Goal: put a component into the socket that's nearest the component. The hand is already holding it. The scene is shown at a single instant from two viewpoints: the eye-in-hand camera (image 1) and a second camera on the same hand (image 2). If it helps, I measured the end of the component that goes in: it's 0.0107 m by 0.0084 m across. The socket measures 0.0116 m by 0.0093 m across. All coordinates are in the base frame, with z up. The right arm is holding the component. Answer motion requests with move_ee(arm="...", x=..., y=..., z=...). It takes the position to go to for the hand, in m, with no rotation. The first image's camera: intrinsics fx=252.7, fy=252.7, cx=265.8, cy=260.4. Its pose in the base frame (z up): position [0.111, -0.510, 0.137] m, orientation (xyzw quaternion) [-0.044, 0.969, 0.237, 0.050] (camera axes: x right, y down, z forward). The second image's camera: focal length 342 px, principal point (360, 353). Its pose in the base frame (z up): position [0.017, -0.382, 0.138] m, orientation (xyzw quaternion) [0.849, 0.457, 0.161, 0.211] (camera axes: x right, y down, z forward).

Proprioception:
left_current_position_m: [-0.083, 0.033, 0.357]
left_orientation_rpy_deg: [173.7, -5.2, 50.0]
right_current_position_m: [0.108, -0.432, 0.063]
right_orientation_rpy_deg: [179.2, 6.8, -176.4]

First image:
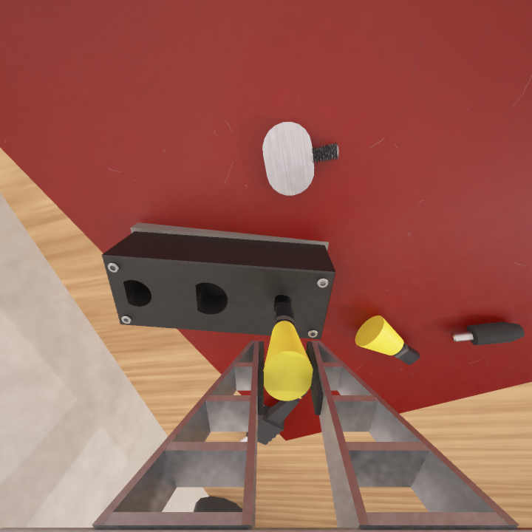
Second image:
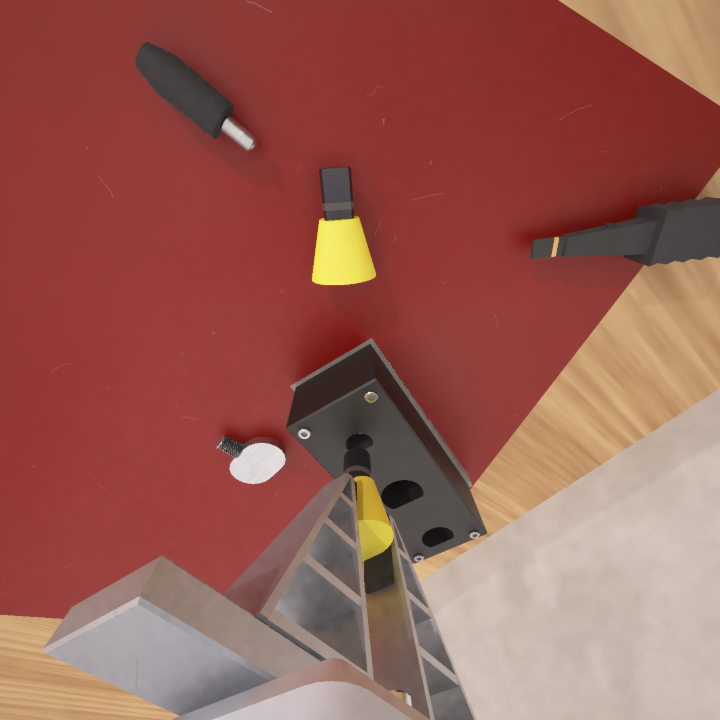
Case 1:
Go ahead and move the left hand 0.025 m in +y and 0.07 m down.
move_ee(arm="left", x=-0.083, y=0.058, z=0.287)
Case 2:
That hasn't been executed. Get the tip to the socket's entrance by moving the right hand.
move_ee(arm="right", x=0.109, y=-0.431, z=0.056)
